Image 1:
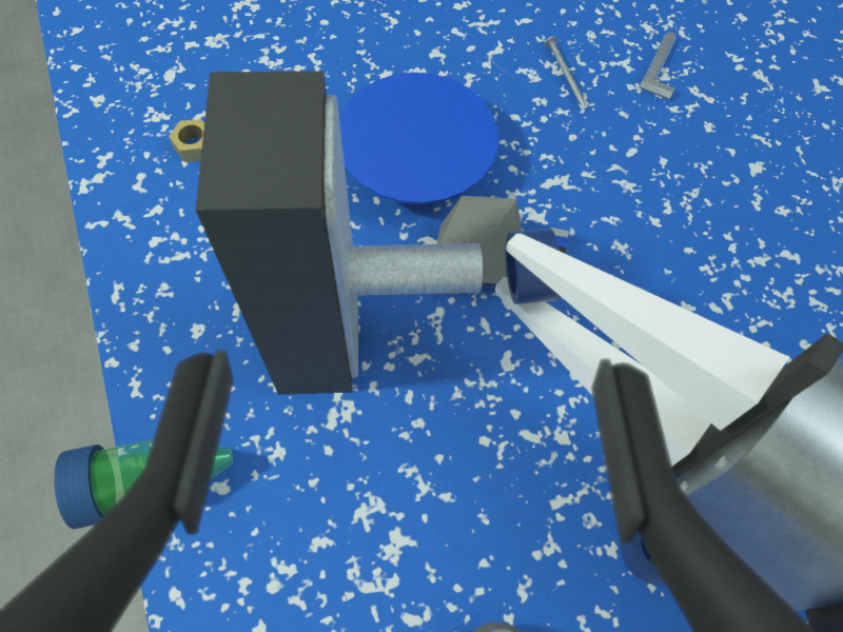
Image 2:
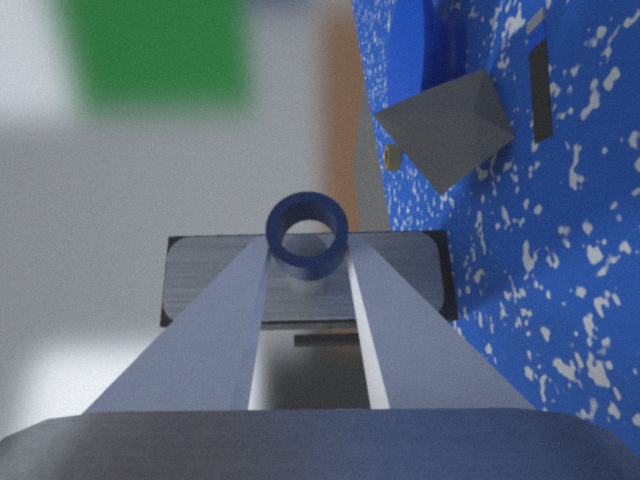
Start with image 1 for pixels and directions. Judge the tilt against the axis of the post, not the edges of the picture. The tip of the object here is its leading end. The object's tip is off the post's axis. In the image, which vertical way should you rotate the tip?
Up
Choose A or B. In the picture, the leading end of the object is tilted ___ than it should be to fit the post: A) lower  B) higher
A
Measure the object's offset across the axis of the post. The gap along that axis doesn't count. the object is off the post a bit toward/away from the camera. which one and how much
away, 1.7 mm
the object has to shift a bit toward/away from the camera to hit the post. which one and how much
toward, 1.7 mm
